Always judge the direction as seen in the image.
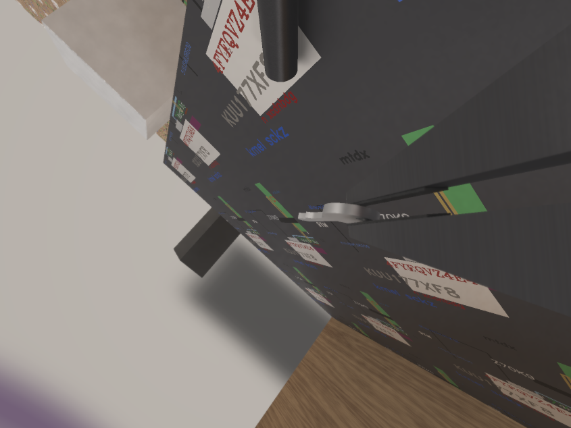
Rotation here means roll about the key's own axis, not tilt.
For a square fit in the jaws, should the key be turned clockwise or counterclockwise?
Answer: counterclockwise
